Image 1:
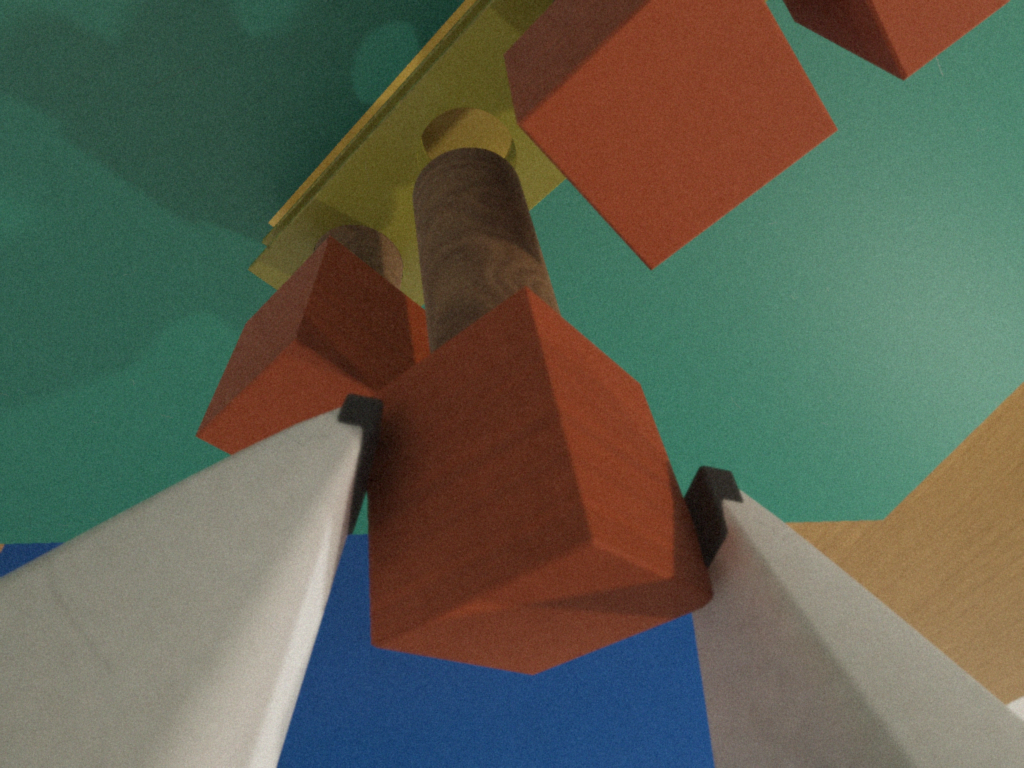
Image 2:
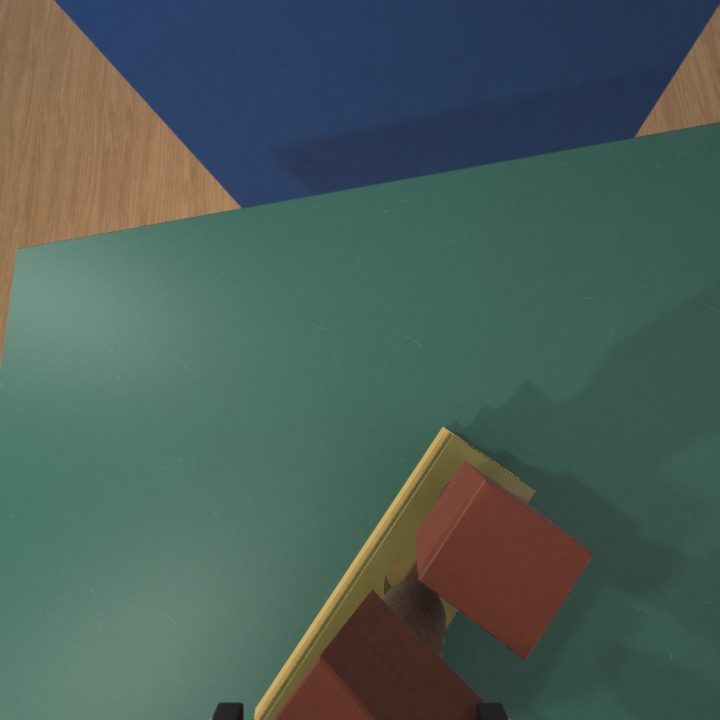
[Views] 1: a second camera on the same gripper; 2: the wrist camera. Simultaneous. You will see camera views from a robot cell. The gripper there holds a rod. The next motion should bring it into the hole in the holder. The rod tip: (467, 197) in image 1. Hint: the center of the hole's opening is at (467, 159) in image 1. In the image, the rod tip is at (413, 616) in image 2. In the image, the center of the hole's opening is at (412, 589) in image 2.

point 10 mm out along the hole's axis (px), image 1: (467, 174)
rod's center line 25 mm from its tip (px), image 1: (481, 266)
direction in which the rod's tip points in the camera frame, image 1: [-0.16, -0.76, 0.62]
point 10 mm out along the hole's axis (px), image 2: (412, 599)
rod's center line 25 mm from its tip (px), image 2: (403, 642)
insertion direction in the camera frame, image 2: [0.12, 0.12, 0.99]
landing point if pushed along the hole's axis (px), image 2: (412, 589)
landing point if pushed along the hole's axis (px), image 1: (467, 159)
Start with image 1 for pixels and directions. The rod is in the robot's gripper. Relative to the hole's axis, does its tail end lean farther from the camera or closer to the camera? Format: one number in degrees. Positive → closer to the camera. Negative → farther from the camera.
-10
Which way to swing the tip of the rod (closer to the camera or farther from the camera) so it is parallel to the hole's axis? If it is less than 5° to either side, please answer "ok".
farther
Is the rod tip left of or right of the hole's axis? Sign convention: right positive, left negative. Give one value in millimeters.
0
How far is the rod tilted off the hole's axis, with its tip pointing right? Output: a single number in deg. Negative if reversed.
-6
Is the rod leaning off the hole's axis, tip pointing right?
no
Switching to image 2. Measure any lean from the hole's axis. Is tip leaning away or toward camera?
away
